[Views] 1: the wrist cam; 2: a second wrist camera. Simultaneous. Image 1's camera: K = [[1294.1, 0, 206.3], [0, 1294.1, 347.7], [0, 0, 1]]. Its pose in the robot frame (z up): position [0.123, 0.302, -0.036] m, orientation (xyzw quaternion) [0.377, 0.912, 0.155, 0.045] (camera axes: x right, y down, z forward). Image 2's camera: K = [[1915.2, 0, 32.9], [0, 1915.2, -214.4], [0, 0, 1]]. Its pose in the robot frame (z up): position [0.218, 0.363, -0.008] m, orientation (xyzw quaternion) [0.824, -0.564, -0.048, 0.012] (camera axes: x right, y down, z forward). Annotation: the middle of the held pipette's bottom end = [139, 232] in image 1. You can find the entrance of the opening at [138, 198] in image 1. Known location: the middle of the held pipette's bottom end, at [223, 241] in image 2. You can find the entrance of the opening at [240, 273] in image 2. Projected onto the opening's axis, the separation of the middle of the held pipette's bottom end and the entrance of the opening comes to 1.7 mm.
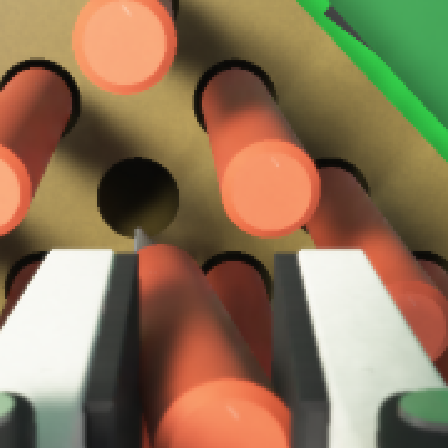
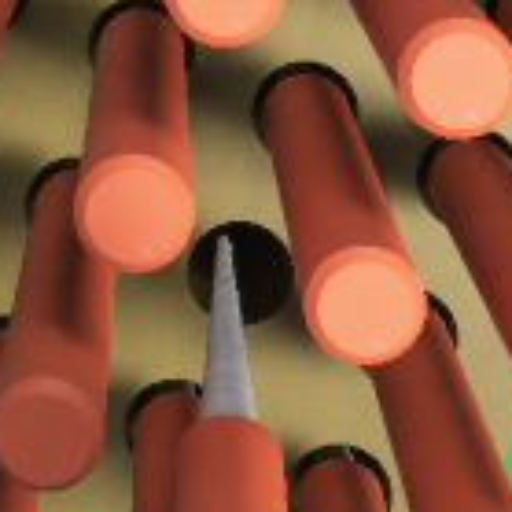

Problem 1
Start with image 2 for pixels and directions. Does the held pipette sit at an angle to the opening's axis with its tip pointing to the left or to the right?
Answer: Right
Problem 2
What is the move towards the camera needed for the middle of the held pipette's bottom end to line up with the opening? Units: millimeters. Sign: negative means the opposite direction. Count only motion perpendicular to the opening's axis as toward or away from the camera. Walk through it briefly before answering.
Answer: Tip at [223, 241], opening at [240, 273]
Gap along the axis ≈ 1.7 mm
Pushed straight in, it lands at [223, 236]
Its miss has a component of 38.0 px nearer to the camera
Scale that way ≈ 8.49 px/mm
Offset = 38.0 / 8.49 = 4.5 mm
So: -4.5
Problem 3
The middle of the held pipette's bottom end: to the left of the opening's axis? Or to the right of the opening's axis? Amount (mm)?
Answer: 1.5 mm left
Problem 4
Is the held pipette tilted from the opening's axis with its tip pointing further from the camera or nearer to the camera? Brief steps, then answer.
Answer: If it were straight, the held pipette would be seen about 18° from end-on
It's seen about 24° from end-on
Its tail end leans 24 - 18 = 6° further from the camera, so its tip points nearer to the camera
So: Nearer
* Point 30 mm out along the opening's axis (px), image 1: [134, 247]
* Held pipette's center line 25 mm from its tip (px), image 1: [149, 257]
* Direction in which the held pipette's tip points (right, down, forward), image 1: [-0.10, -0.22, 0.97]
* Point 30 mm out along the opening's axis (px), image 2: [253, 371]
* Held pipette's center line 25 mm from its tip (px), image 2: [225, 345]
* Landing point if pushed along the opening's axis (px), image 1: [139, 229]
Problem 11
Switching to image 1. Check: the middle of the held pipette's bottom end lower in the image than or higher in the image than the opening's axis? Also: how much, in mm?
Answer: 4.7 mm lower
